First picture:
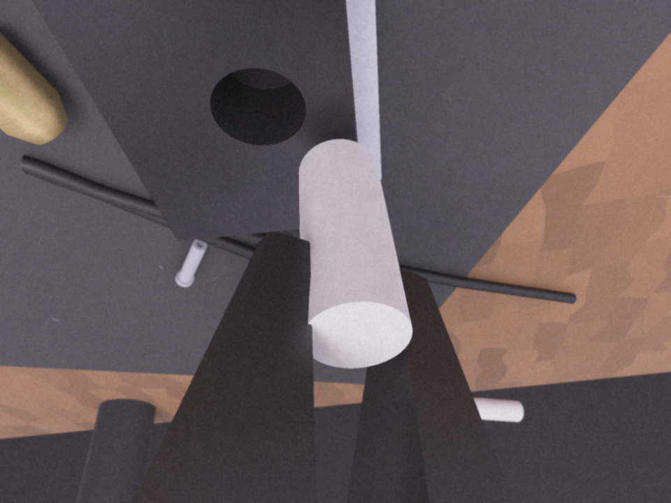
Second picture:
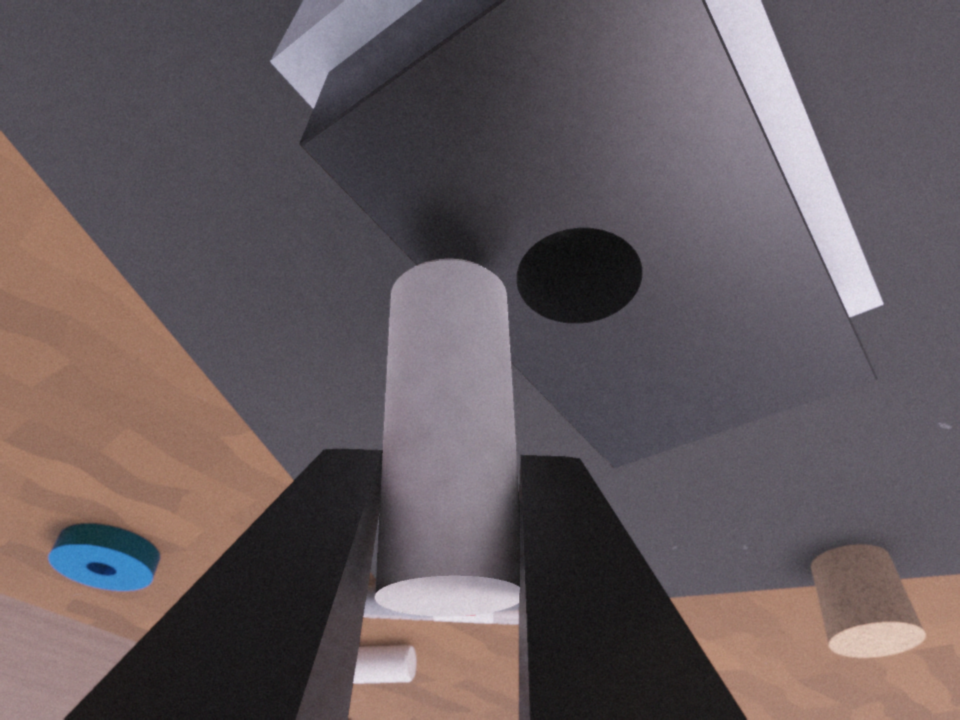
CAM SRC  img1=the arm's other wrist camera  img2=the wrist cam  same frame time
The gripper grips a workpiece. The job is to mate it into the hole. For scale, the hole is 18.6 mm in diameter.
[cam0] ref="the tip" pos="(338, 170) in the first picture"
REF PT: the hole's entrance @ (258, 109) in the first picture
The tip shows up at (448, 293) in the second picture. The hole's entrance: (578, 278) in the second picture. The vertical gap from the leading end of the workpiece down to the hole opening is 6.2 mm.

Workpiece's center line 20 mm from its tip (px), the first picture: (345, 235)
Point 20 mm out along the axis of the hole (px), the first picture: (252, 185)
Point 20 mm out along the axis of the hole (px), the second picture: (587, 380)
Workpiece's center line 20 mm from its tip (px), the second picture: (449, 418)
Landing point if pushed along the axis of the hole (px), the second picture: (451, 264)
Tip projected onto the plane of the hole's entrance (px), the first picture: (336, 149)
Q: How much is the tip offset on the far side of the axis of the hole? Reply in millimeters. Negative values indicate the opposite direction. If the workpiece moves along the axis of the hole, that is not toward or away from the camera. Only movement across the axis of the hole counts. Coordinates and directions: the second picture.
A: -2.6
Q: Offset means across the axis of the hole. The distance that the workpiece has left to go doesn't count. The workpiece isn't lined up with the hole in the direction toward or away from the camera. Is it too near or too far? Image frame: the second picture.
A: Too near
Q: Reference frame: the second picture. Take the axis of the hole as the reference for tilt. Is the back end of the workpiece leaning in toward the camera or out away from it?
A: away
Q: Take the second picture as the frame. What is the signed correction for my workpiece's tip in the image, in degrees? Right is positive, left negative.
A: 4°
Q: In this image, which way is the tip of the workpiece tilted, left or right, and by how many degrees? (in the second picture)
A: Left, 4 degrees
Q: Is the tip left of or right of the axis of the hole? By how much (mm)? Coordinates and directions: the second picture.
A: 18.7 mm left
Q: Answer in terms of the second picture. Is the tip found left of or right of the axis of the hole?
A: Left
